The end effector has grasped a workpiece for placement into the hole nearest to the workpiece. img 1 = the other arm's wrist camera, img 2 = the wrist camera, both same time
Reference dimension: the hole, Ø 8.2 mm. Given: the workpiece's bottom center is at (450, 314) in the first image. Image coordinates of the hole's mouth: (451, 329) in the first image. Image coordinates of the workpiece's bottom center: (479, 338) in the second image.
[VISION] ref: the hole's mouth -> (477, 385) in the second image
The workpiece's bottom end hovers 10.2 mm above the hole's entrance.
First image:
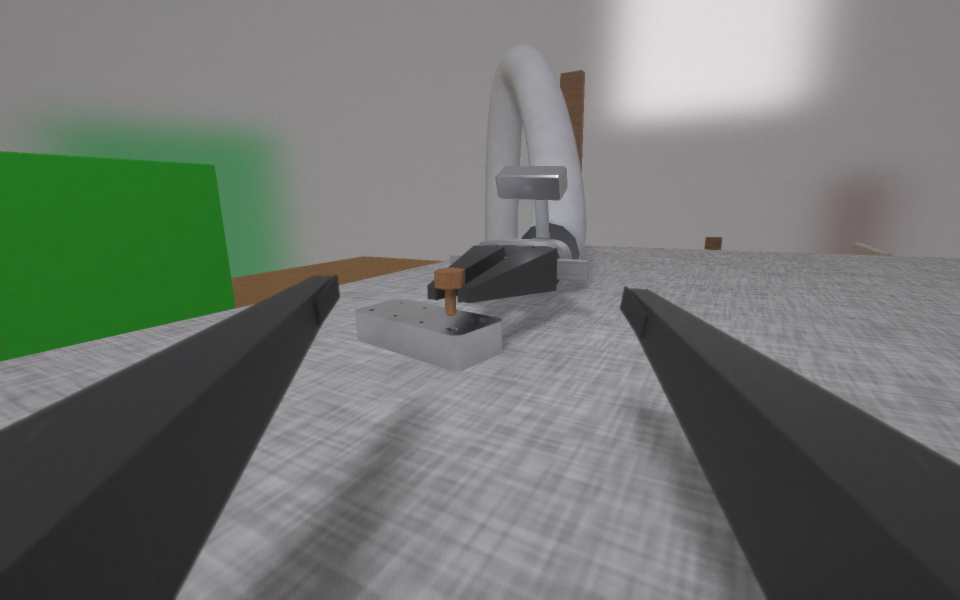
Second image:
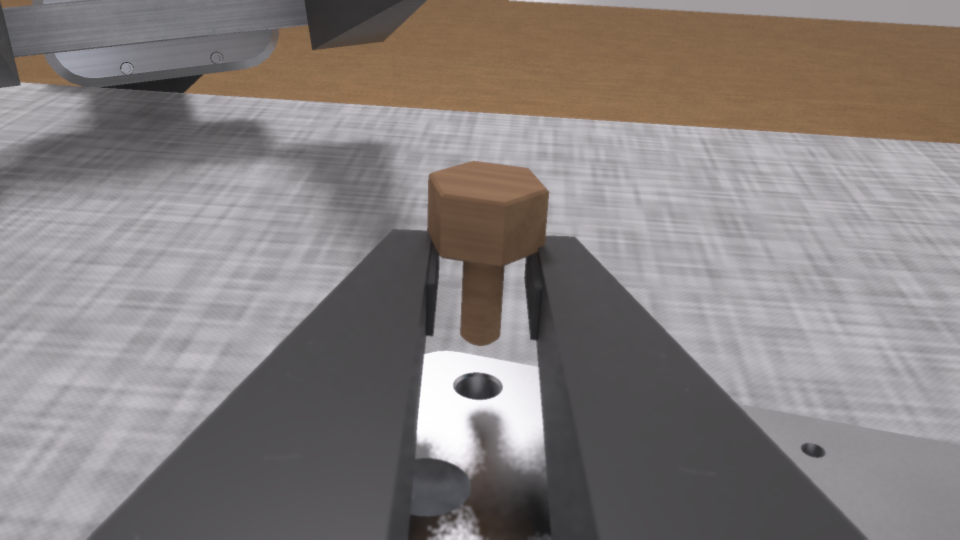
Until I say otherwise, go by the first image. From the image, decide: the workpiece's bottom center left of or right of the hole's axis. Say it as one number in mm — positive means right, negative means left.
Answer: 0.0

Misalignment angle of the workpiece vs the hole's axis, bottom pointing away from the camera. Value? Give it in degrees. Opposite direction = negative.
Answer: +0.1
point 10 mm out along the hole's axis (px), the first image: (450, 315)
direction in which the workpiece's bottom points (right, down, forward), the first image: [0.02, 0.97, 0.22]
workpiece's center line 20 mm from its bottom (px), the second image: (485, 238)
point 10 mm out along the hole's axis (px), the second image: (480, 339)
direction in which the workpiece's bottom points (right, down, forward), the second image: [-0.04, 0.90, 0.44]
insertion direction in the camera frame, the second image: [-0.05, 0.90, 0.44]
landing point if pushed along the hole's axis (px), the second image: (477, 385)
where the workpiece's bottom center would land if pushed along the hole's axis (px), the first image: (451, 329)
